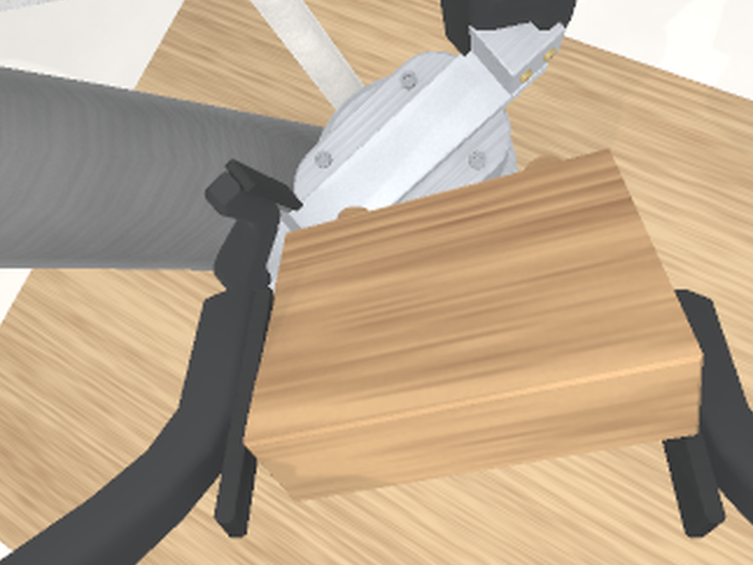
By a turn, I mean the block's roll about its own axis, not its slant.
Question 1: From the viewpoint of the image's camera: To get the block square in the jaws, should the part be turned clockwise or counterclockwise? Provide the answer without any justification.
Clockwise
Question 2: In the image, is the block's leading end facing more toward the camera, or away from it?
Away
